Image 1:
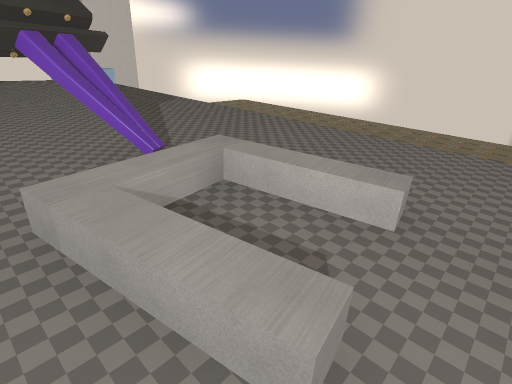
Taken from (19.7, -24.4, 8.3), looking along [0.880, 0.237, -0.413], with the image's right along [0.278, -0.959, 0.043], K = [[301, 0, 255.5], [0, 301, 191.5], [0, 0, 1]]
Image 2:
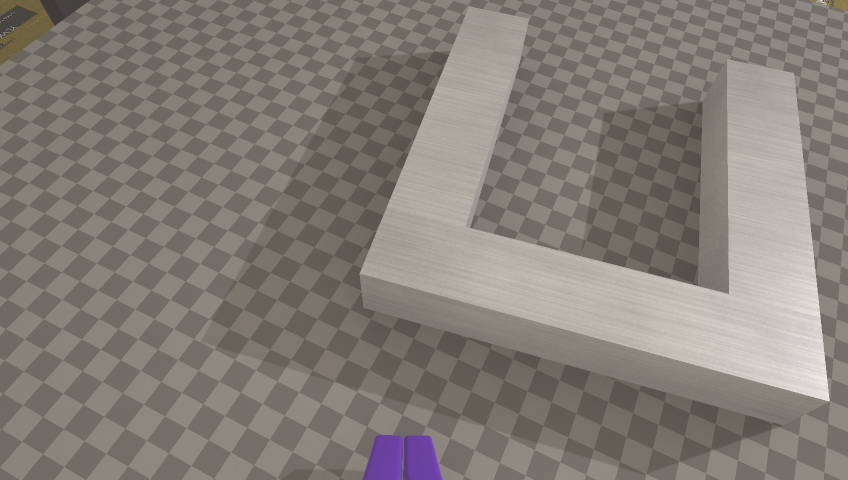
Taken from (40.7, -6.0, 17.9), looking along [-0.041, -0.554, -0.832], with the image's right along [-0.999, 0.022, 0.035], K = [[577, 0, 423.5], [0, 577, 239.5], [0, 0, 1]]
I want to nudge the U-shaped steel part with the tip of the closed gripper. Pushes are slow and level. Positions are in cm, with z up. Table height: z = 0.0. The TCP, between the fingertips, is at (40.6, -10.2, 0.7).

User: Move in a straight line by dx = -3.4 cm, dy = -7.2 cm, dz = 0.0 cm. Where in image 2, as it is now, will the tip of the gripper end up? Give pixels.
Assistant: (496, 242)

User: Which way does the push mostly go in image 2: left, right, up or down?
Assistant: up

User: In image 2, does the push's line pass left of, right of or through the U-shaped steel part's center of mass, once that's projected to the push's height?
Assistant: Left of it

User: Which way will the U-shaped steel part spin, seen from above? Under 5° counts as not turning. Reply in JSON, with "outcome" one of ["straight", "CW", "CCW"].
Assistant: {"outcome": "CW"}

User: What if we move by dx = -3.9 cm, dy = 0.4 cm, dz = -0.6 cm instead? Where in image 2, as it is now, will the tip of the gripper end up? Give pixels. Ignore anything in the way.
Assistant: (536, 468)

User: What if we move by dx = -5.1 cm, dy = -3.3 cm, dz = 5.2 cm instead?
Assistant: (609, 258)

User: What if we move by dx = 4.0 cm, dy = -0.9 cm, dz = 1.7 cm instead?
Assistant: (253, 401)
